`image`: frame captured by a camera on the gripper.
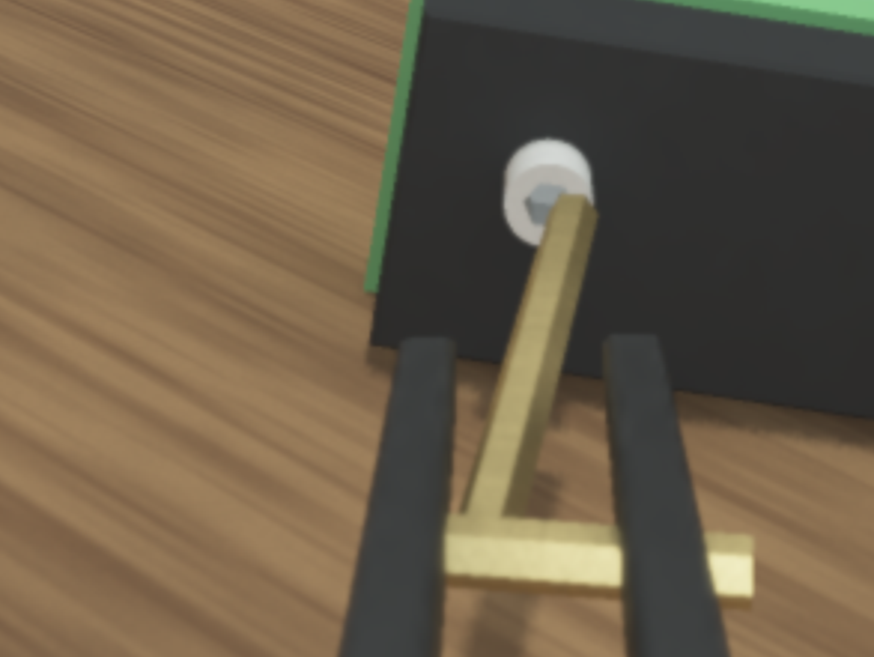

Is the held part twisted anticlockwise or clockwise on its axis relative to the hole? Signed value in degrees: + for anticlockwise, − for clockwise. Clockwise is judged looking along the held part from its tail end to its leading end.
10

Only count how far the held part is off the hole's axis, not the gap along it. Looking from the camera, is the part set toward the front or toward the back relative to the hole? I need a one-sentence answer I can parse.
It is set toward the front.

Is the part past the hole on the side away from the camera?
No

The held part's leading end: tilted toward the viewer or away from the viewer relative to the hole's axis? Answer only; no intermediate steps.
toward

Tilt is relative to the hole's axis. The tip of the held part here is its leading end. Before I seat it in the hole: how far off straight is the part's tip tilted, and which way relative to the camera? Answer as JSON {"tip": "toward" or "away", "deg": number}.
{"tip": "toward", "deg": 2}

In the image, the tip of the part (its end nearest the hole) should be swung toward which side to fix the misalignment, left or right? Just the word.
left

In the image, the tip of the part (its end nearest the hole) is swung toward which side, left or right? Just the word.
right
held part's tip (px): (573, 212)
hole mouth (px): (548, 205)
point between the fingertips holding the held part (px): (530, 371)
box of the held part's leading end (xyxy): [550, 192, 596, 232]
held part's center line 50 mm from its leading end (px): (501, 476)
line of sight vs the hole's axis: 23 deg
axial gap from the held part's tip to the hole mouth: 8.9 mm
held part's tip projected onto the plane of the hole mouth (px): (571, 180)
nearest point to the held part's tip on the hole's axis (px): (550, 238)
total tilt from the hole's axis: 9 deg
